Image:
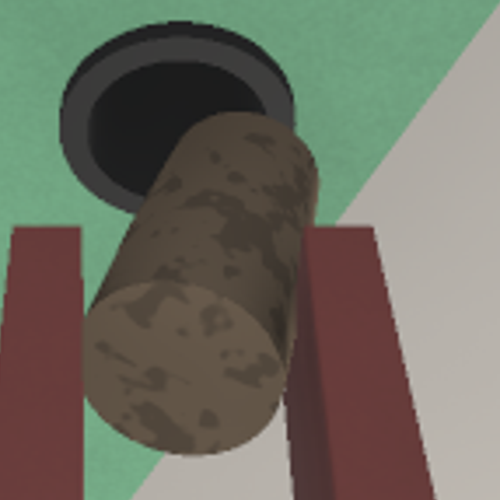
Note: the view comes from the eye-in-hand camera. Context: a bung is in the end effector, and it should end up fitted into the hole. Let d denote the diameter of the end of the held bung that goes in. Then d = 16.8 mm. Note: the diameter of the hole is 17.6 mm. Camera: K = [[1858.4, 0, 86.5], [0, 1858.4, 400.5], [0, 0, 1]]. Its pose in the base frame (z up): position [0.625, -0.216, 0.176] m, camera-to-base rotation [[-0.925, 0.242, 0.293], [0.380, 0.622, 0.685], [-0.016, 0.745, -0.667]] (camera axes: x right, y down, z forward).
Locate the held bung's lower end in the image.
[244, 178]
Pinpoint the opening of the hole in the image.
[177, 133]
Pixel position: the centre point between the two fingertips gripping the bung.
[187, 316]
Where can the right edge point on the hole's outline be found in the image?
[268, 128]
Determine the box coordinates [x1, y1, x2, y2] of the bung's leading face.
[170, 111, 318, 242]
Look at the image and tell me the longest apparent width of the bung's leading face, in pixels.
151
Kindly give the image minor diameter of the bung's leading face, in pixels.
128
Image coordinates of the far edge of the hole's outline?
[181, 201]
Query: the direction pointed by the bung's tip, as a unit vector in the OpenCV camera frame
[0.24, -0.60, 0.77]
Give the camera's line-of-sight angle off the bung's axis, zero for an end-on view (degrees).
32.0
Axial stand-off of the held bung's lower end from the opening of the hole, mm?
4.1 mm
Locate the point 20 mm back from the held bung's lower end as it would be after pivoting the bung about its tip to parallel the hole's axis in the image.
[253, 328]
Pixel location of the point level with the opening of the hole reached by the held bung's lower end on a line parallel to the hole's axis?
[242, 150]
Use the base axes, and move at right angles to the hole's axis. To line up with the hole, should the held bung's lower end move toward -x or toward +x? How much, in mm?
5.1 mm +x
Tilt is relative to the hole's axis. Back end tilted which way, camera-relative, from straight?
Toward the camera.
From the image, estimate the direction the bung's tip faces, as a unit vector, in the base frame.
[-0.14, 0.24, -0.96]
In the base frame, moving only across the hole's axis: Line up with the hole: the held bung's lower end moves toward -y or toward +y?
-y
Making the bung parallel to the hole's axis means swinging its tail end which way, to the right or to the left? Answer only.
right
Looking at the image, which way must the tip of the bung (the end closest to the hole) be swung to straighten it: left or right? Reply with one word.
left
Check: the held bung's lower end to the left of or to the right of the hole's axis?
right
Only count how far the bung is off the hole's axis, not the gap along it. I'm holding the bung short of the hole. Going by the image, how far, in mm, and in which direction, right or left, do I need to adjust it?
6.2 mm, left
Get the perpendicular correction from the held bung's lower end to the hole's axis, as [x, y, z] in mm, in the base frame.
[5.1, -4.4, 0.0]
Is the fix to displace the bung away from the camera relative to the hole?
No
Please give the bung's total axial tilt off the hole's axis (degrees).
16.5
